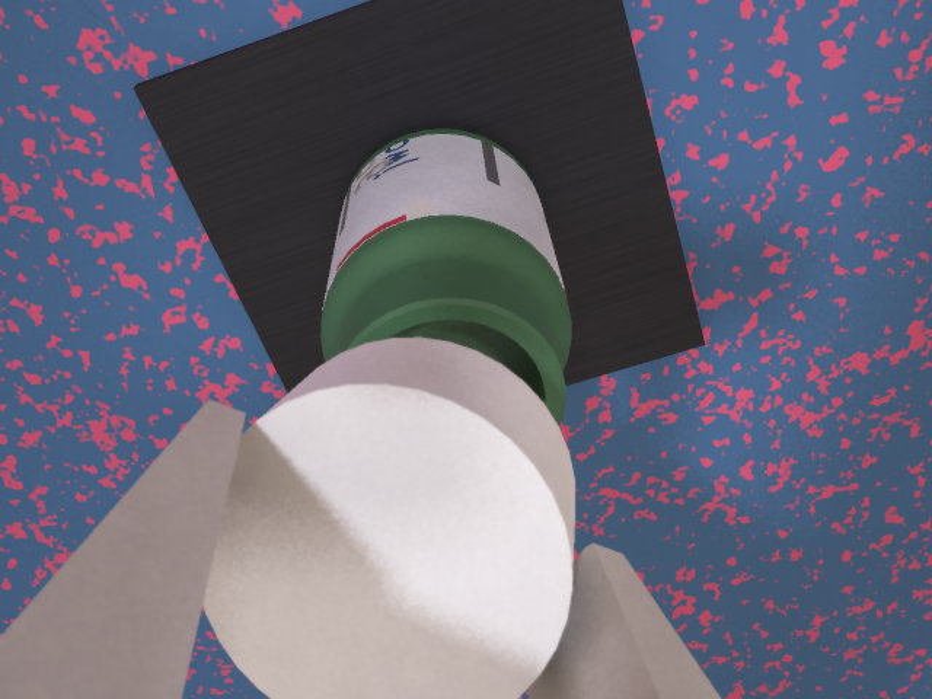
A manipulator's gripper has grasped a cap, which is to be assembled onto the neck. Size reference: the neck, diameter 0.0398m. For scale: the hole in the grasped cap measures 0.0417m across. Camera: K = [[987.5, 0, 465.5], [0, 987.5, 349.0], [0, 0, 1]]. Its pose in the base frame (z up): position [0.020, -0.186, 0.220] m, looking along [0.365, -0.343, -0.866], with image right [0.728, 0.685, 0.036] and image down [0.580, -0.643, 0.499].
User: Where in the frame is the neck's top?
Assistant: (449, 404)

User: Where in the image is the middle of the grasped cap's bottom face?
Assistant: (416, 491)

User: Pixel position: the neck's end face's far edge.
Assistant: (449, 494)

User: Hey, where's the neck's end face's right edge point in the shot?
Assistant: (561, 403)

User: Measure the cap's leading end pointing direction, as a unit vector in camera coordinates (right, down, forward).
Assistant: [0.12, -0.22, 0.97]

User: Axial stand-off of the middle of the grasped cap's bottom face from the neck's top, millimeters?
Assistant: 25.5 mm

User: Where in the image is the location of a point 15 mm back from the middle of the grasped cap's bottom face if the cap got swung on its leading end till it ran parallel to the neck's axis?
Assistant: (415, 562)

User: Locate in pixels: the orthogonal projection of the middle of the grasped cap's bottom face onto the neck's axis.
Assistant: (452, 499)

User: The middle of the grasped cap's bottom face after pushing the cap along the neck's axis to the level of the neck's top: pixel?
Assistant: (417, 396)

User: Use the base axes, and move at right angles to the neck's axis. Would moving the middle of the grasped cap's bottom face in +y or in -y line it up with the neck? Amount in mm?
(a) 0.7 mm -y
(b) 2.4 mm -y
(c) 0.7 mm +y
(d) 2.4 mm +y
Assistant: d

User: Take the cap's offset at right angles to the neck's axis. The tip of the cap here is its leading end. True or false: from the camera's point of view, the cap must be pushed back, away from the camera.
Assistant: True

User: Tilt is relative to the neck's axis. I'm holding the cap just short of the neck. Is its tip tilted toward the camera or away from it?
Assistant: Away from the camera.

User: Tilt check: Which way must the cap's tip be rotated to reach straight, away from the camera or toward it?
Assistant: The tip must be rotated 17° toward the camera.

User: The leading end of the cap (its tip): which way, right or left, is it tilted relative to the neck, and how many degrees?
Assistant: Right, 9°

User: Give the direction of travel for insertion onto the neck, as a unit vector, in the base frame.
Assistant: [0.00, 0.00, -1.00]

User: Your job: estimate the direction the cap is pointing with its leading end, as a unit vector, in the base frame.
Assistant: [0.32, -0.11, -0.94]

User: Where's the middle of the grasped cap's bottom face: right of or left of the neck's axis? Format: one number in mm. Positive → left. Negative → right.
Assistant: 5.3

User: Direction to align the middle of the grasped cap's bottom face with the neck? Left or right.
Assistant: right
